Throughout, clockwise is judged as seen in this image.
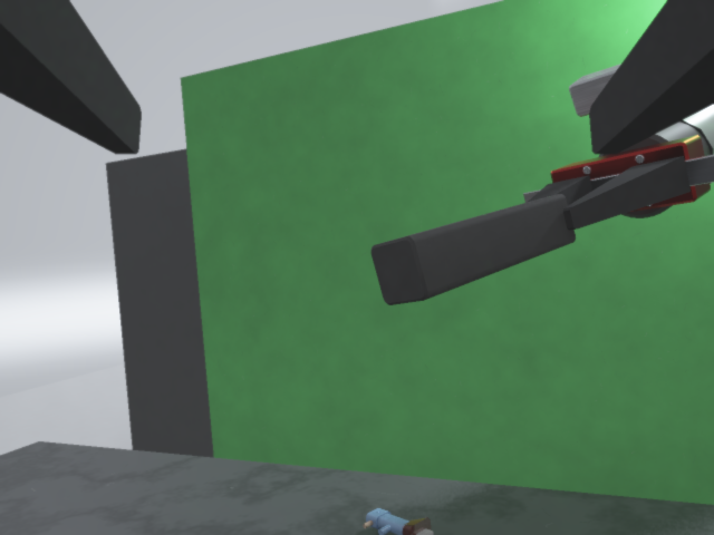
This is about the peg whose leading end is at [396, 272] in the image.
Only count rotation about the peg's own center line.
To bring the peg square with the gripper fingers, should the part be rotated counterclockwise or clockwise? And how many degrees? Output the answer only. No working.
clockwise, 4°
